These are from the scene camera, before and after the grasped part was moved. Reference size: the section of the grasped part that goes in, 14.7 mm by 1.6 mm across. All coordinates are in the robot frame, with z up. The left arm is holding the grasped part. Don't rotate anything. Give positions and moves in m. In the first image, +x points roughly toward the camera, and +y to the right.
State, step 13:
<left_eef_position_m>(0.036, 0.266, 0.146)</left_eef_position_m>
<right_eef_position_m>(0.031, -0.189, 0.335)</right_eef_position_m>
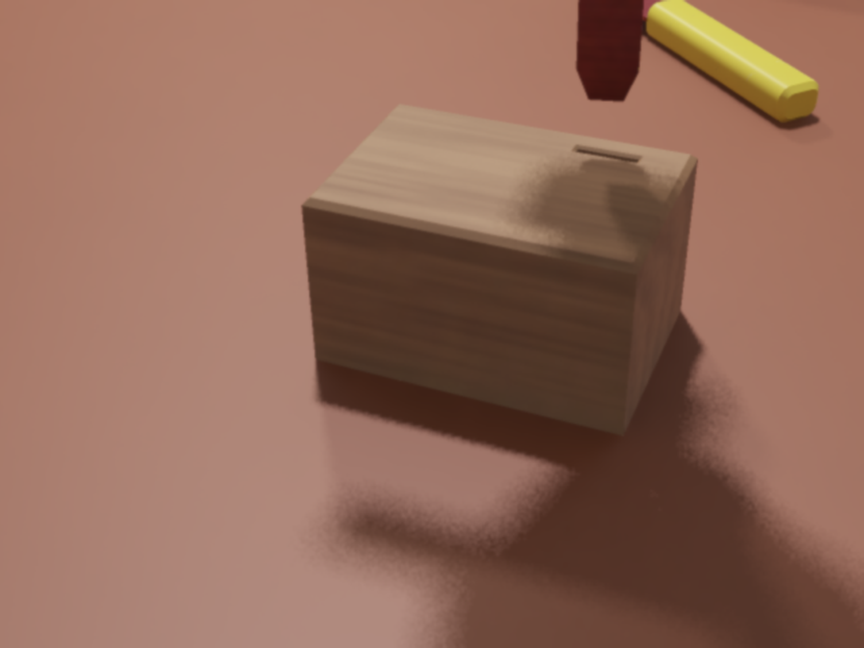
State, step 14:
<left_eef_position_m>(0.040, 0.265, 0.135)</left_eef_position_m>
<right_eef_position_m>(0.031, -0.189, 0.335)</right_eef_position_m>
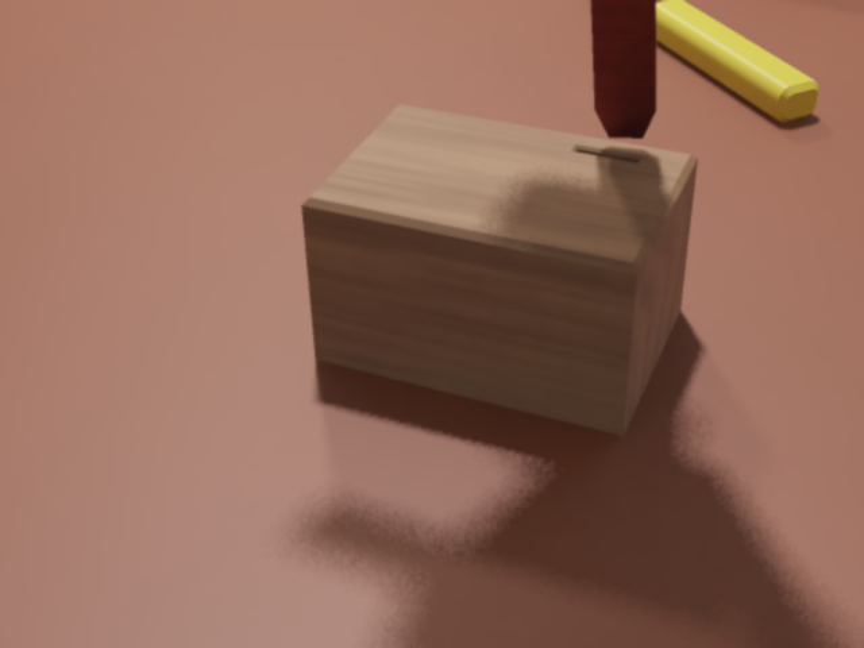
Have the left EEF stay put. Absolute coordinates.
(0.040, 0.265, 0.135)
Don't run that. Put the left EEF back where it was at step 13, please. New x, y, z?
(0.036, 0.266, 0.146)
